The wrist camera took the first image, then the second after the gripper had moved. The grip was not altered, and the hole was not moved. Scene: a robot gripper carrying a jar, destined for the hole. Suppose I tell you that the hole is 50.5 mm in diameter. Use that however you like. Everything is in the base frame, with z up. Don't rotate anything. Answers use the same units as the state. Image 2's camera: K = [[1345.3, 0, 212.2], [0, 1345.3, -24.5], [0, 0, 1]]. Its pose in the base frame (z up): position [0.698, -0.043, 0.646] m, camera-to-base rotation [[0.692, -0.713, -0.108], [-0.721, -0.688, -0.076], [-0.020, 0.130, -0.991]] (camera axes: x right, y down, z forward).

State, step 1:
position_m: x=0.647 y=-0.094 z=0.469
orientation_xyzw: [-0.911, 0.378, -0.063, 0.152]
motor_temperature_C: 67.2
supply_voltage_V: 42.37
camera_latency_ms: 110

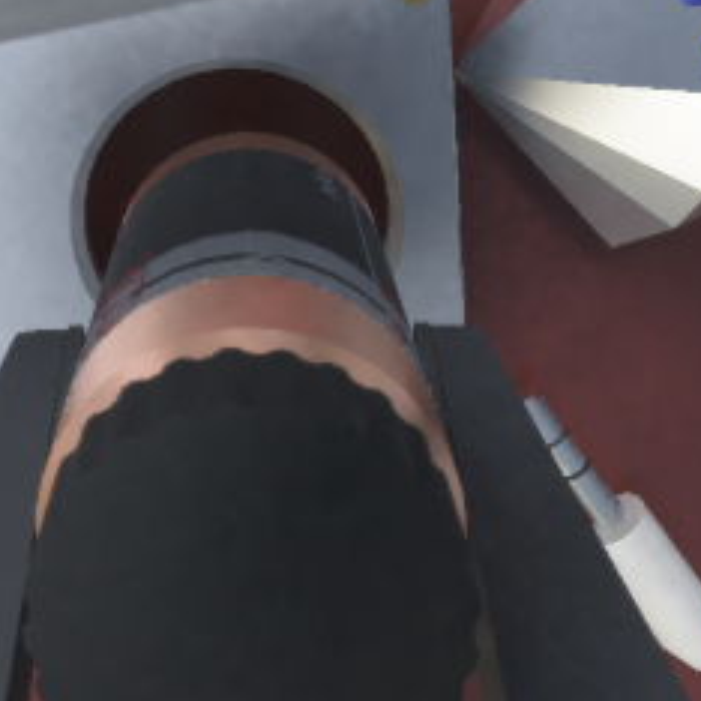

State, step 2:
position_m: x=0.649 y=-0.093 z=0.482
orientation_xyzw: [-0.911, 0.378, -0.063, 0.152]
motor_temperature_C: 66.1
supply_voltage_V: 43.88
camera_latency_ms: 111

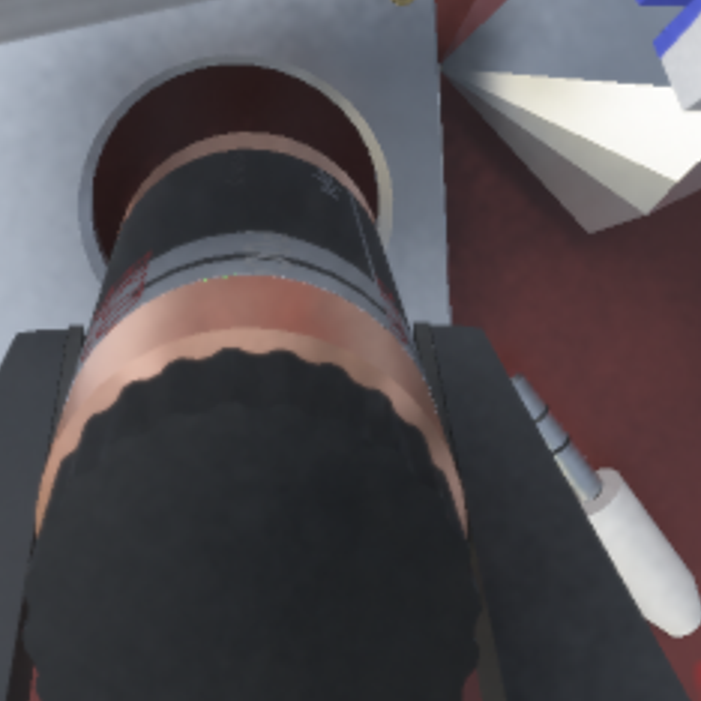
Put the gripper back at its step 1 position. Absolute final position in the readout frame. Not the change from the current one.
x=0.647 y=-0.094 z=0.469

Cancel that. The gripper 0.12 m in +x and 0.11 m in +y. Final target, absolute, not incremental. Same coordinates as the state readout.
x=0.769 y=0.017 z=0.482
